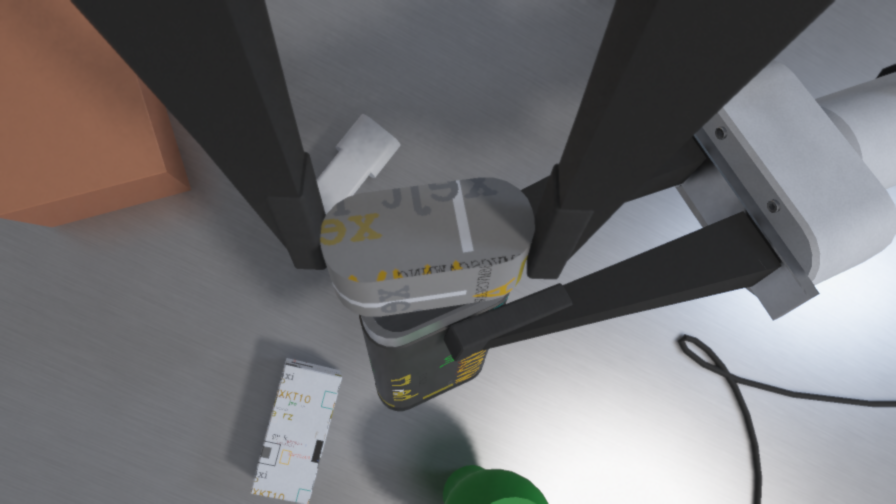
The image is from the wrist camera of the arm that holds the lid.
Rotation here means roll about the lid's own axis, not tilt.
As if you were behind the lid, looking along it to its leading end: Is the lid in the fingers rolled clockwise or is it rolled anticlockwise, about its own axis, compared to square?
Anticlockwise
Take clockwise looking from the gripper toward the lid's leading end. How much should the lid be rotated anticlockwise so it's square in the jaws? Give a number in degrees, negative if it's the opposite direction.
-11
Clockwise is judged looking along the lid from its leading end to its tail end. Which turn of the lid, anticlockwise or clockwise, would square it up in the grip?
Anticlockwise
